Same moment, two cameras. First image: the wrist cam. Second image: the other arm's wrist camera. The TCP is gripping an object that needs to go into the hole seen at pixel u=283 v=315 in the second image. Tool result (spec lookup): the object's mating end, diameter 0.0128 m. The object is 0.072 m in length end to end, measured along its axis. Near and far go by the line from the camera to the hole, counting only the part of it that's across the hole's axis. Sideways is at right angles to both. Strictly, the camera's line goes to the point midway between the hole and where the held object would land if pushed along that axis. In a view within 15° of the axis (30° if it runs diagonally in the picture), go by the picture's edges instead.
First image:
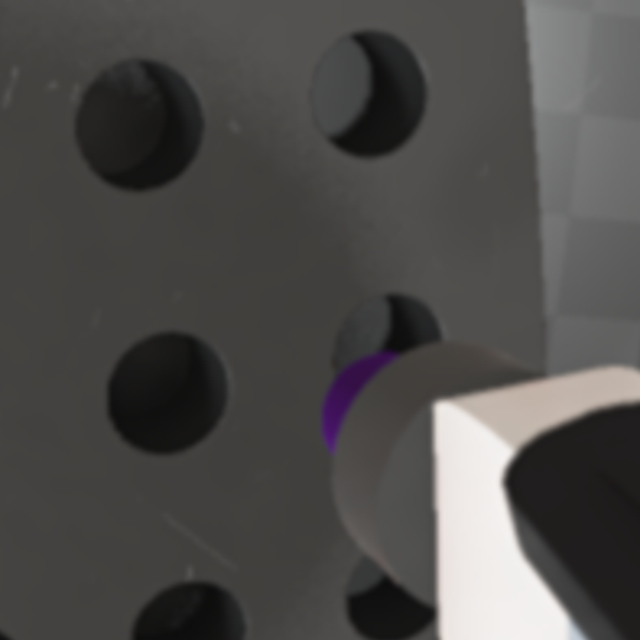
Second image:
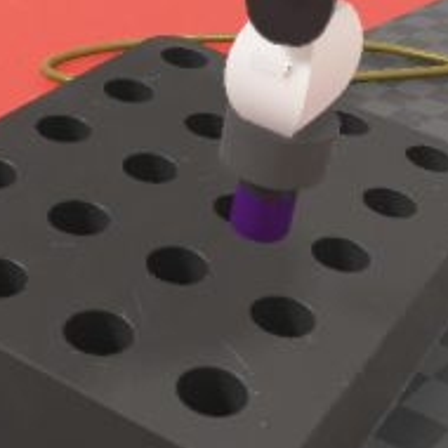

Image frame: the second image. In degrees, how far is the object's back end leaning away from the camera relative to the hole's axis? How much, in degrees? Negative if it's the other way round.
0

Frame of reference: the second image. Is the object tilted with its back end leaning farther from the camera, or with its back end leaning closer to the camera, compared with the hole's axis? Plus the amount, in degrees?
0°

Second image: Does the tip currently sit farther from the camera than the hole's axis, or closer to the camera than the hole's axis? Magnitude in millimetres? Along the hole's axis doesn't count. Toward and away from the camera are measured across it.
3.8 mm farther

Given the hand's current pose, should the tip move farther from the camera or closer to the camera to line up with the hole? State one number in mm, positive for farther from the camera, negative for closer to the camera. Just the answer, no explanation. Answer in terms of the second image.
-3.8

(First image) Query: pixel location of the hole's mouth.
x=390, y=354

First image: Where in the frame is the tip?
x=375, y=410

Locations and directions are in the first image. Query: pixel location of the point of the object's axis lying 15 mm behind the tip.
x=435, y=452

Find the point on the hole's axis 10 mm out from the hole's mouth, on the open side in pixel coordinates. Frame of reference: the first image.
x=425, y=375

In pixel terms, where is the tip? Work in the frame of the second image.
x=259, y=226

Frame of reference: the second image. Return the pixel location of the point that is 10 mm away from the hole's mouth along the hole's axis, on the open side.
x=292, y=279

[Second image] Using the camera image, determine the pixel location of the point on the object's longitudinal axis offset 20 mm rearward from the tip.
x=277, y=145

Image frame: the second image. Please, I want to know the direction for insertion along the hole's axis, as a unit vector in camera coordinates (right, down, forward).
[-0.17, 0.80, 0.58]

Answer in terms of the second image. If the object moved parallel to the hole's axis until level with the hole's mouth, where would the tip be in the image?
x=244, y=295

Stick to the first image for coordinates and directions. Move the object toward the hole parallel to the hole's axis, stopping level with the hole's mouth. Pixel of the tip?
x=312, y=366
